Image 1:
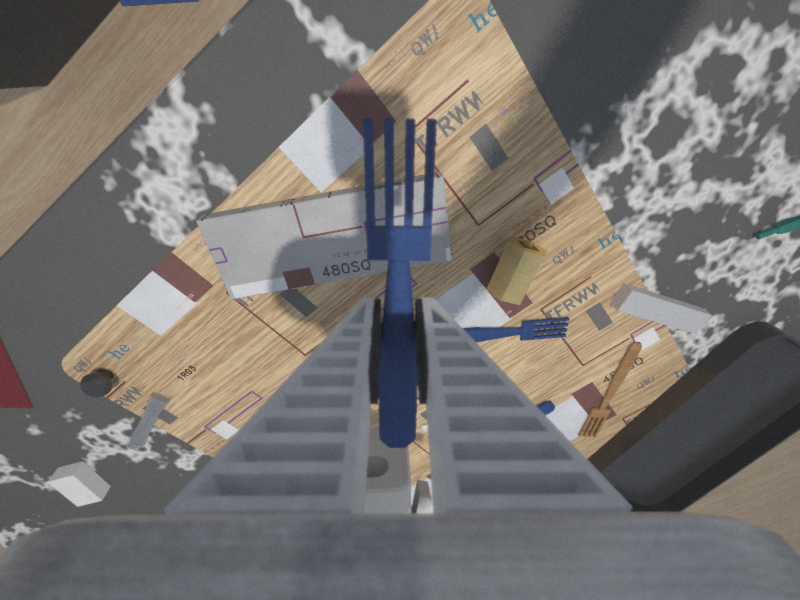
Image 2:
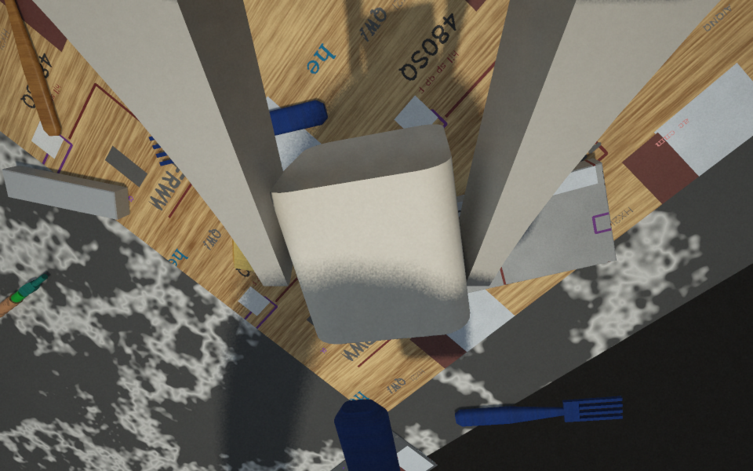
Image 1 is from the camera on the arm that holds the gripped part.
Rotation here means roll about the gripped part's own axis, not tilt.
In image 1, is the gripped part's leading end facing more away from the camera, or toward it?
Away
